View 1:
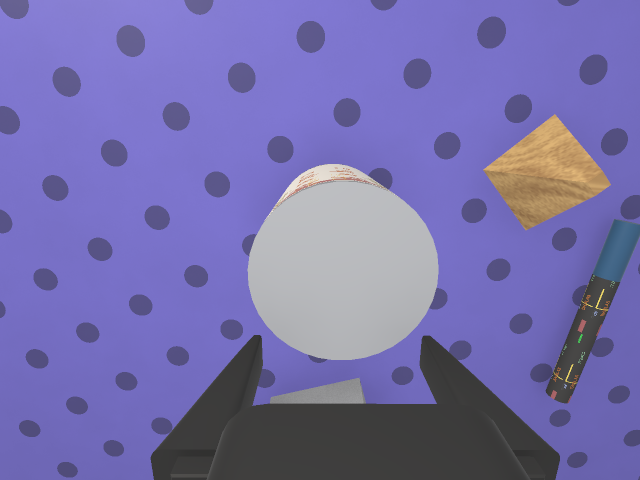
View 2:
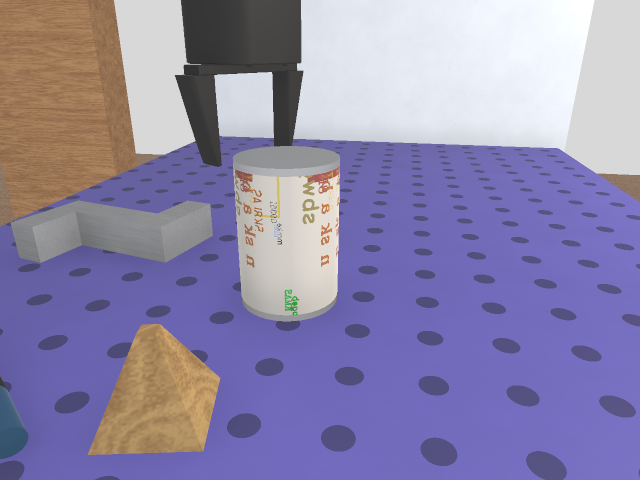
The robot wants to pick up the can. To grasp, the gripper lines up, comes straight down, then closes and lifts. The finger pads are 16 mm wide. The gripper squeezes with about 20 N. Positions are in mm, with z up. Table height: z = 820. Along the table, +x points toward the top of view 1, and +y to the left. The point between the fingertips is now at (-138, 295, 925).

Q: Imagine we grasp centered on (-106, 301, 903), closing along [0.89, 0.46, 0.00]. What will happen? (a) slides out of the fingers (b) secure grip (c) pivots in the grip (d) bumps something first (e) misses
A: d
